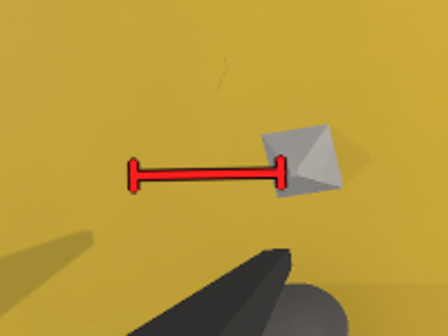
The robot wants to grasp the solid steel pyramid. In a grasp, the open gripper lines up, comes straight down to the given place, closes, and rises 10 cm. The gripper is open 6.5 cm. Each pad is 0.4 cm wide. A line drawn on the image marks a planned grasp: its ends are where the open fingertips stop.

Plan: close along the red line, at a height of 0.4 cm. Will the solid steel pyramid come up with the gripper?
No
